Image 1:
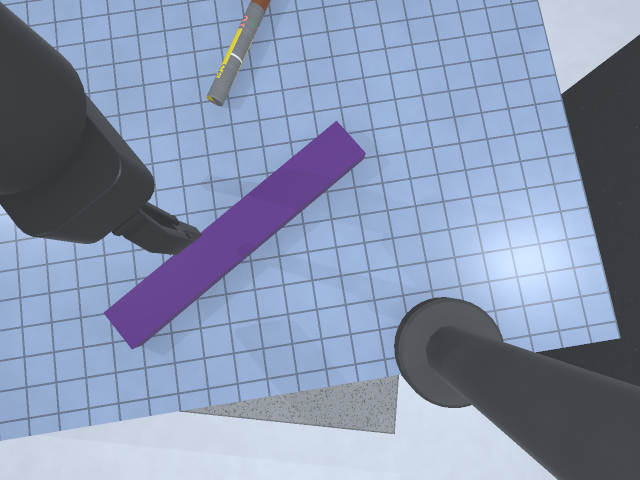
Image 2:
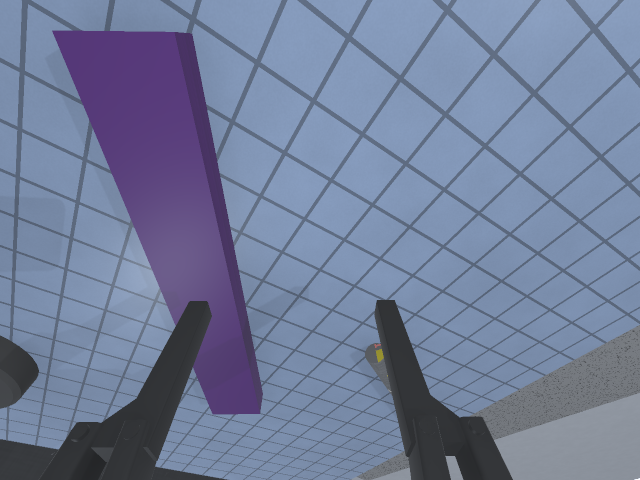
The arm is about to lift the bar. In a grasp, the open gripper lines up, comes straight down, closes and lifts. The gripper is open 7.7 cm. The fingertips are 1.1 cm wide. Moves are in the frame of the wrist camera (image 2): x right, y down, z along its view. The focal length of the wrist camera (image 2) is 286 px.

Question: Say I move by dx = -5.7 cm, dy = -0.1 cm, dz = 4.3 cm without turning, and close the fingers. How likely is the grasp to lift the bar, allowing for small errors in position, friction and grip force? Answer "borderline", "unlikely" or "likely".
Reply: likely

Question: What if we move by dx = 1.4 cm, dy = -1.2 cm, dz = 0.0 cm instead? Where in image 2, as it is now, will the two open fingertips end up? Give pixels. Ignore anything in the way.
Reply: (239, 282) and (404, 281)

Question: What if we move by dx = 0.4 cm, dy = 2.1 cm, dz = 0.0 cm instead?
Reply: (219, 354) and (384, 353)

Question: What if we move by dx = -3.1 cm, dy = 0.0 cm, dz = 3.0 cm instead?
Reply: (174, 296) and (310, 295)

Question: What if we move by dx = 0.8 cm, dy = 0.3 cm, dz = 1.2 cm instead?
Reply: (234, 308) and (385, 307)
